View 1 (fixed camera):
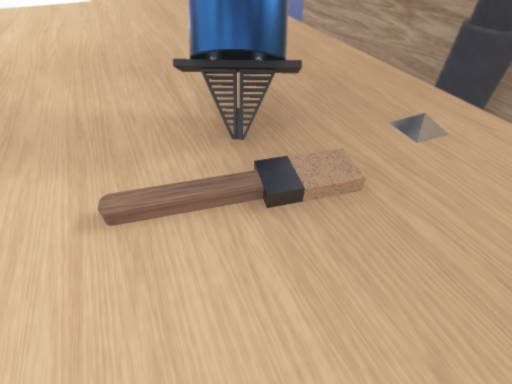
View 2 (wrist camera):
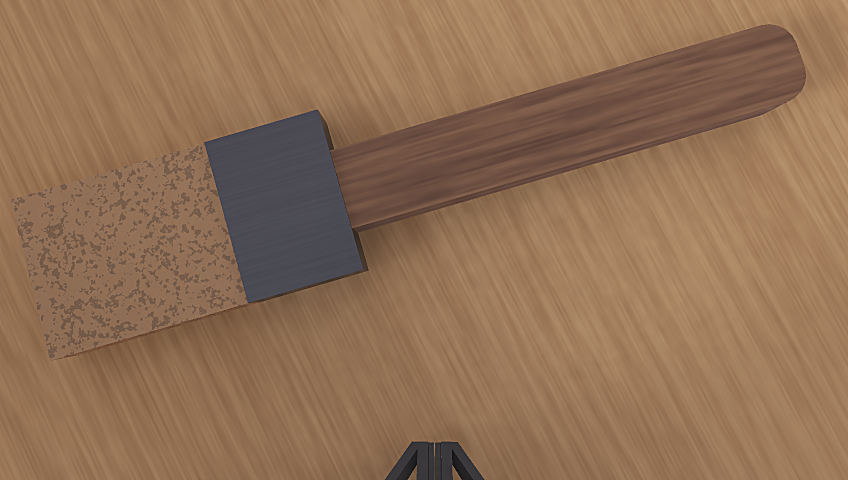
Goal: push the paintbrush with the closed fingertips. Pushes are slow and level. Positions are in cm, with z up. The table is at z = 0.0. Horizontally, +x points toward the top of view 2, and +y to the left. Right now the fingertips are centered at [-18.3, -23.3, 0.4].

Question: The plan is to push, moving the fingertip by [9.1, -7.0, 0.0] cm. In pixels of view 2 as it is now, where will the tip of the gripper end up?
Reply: [736, 52]

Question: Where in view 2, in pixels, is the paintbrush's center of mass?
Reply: [358, 188]

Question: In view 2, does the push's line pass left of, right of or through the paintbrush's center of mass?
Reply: Right of it

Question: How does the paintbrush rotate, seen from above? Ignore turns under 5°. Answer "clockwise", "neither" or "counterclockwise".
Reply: counterclockwise
